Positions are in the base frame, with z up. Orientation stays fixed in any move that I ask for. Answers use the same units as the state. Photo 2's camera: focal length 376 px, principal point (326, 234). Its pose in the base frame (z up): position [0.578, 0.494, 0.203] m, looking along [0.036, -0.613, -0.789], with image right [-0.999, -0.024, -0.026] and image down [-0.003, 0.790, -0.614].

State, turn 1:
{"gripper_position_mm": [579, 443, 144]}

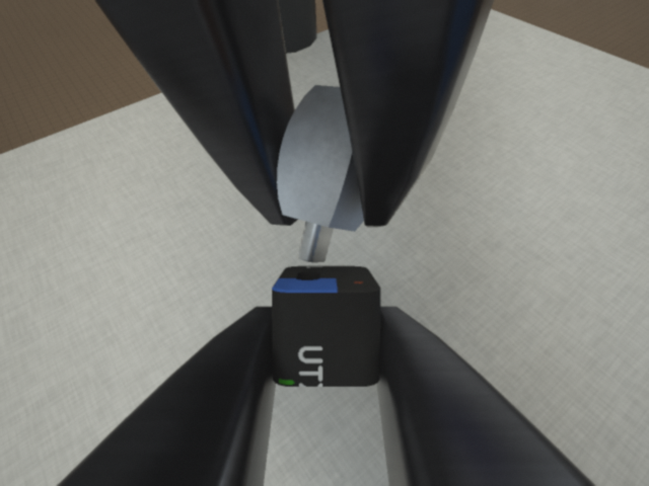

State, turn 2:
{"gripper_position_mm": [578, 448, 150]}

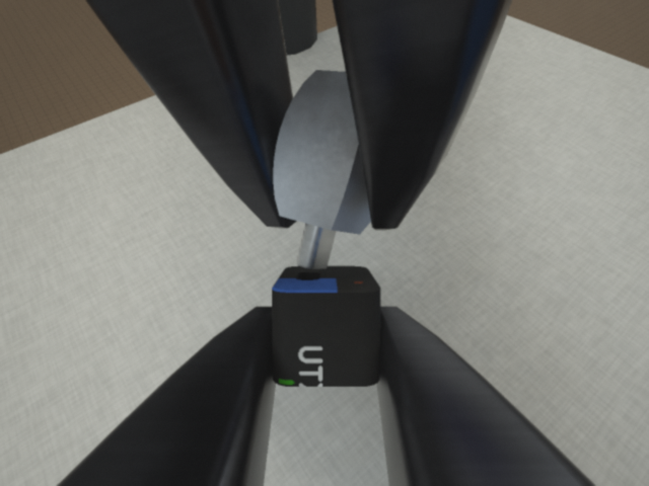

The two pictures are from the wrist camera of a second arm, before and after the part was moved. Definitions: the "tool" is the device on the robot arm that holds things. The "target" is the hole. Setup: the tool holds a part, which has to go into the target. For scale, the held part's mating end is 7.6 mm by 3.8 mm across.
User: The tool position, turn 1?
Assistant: [579, 443, 144]
